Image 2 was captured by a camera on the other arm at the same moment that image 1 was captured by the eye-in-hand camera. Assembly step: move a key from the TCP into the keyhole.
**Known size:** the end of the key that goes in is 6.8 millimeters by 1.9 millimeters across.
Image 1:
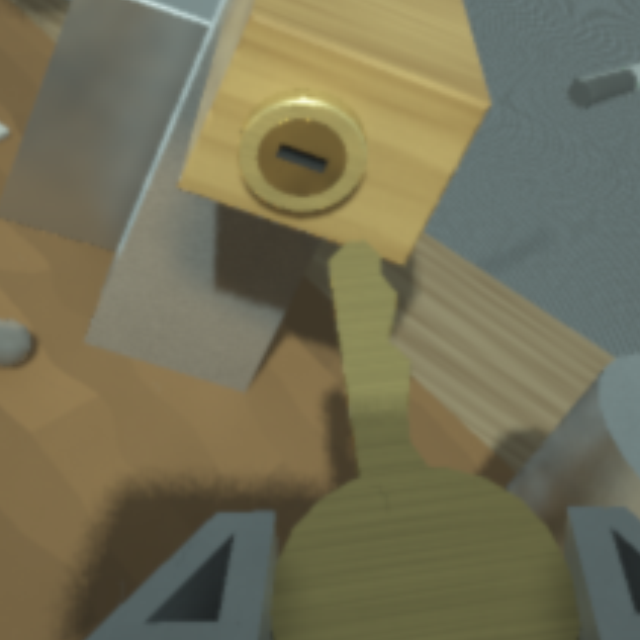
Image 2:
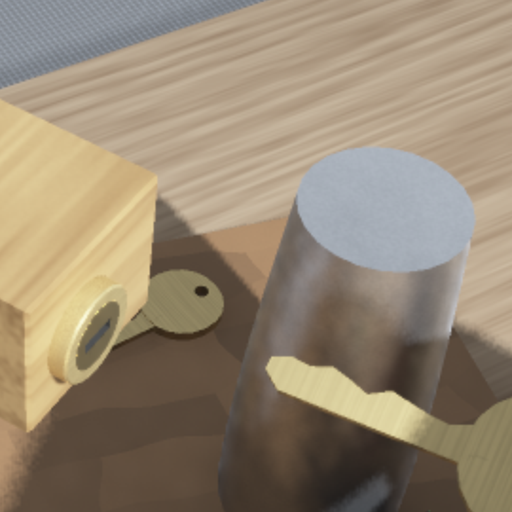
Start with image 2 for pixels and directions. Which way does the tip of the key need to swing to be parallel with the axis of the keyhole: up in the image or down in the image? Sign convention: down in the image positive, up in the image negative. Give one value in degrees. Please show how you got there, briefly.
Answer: Tip at [268, 364]
30 mm back along its center line: [454, 438]
If it were straight, that would be at [445, 456]
The difference has a component of 20.0 px up in the image
At about 6.79 px/mm, that's 20.0 / 6.79 = 2.9 mm
Its back end leans asin(2.9 / 30) = 6° that way, so its tip points down in the image
Final answer: -6
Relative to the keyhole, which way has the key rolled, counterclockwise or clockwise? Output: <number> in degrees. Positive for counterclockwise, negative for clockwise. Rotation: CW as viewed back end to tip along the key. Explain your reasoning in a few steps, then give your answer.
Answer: Across its tip, its midline runs from [266, 370] to [271, 358]
Matched to the keyhole, that would run from [266, 369] to [271, 360]
So it's rolled about 24° counterclockwise
Final answer: 24
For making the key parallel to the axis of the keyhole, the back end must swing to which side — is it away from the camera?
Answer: no
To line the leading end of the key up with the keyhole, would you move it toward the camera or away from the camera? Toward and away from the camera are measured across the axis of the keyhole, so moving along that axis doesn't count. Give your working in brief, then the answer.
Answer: Image 2: tip at [268, 364], keyhole at [97, 335]
Image 1: tip at [356, 247], keyhole at [302, 158]
Let g be the gap along the axis, d the offset away from image 2's camera, and s the offset downward in image 2
s ≈ -8.6 mm
In image 2 it looks 25.4 mm out along the axis: 0.94 g + 0.35 d + 0.01 s = 25.4
In image 1 it looks 9.6 mm out along the axis: 0.52 g + 0.81 d + 0.28 s = 9.6
Solving: g = 28.4 mm, d = -3.4 mm
Final answer: away
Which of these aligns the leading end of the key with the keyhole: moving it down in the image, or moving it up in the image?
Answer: down
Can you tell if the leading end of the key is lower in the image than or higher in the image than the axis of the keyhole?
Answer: higher
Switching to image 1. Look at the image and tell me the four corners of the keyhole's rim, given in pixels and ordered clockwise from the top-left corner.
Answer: [281, 142], [329, 159], [322, 173], [274, 156]
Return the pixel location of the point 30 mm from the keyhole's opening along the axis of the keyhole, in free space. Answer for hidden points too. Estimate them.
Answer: [291, 297]
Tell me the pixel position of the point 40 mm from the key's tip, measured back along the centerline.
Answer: [417, 574]
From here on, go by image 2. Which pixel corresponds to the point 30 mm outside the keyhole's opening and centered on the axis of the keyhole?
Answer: [255, 420]
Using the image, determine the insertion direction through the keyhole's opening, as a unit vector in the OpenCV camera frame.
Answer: [-0.83, -0.46, 0.32]
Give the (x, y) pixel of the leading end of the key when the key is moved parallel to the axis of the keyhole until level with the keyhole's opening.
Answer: [115, 285]
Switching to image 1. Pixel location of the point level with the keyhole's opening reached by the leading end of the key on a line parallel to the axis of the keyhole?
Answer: [355, 123]
